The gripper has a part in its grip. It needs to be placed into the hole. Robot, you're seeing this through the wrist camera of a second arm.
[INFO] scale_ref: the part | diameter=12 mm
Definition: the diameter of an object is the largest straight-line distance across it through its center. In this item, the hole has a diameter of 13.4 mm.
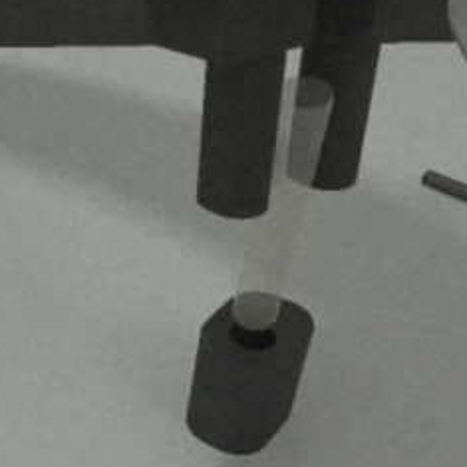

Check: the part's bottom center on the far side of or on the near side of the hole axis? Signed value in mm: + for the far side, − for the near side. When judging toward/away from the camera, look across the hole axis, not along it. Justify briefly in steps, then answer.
Bottom at (254, 315), hole at (252, 335)
Gap along the axis ≈ 7.4 mm
Pushed straight in, it lands at (249, 336)
Its miss has a component of 1.6 px to the near side
Scale that way ≈ 2.18 px/mm
Offset = 1.6 / 2.18 = 0.7 mm
Answer: -0.7

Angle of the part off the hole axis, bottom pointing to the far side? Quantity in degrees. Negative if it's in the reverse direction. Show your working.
If it were straight, the part would be seen about 53° from end-on
It's seen about 43° from end-on
Its back end leans 53 - 43 = 10° to the near side, so its bottom points to the far side
Answer: 10

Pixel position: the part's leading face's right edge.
(273, 319)

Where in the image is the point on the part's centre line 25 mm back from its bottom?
(269, 249)

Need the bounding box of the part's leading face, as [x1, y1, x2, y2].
[234, 301, 273, 330]

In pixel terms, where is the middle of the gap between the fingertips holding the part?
(276, 191)

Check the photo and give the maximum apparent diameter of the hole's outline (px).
49

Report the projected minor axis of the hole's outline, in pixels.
29

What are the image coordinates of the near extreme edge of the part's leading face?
(250, 329)
